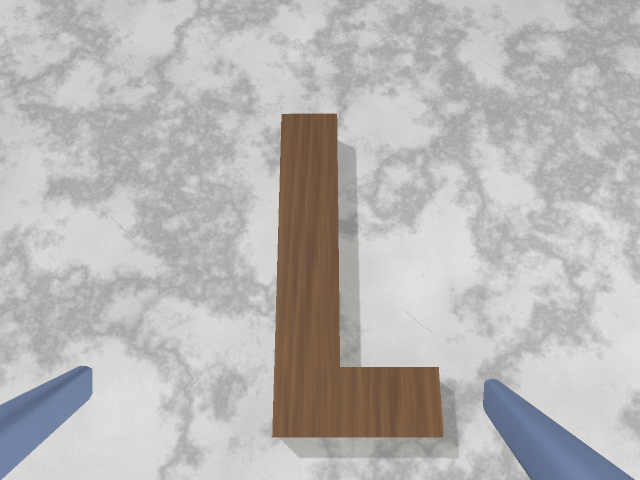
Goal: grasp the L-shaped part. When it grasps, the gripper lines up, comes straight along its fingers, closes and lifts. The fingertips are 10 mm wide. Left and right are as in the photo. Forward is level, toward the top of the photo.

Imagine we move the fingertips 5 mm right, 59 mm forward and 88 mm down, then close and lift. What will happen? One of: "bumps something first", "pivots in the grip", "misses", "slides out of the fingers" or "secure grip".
secure grip

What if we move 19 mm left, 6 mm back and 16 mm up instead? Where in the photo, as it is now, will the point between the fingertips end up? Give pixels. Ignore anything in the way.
(203, 408)

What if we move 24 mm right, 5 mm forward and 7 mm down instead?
(372, 370)

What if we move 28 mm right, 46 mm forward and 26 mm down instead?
(373, 255)
